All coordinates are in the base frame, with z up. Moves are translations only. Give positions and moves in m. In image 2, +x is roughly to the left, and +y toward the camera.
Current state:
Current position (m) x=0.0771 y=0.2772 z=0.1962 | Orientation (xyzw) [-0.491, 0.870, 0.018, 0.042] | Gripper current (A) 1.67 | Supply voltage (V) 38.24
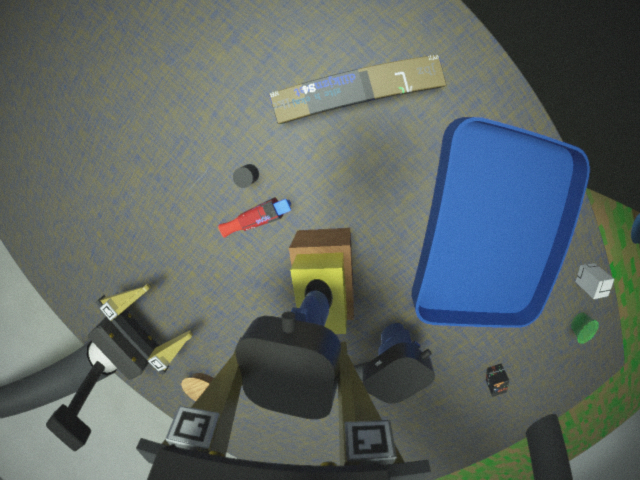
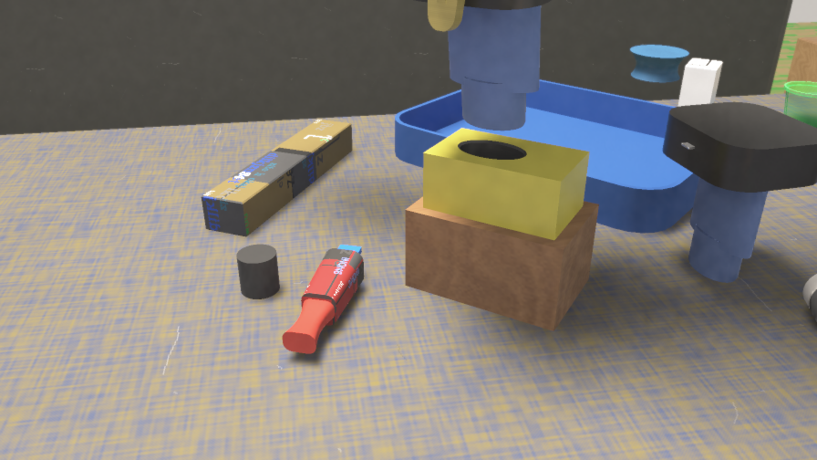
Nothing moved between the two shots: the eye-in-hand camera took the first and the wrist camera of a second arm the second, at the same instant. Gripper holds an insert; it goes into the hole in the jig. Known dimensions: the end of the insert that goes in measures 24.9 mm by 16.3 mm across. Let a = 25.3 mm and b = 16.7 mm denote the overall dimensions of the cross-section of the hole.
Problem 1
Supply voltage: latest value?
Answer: 38.24 V
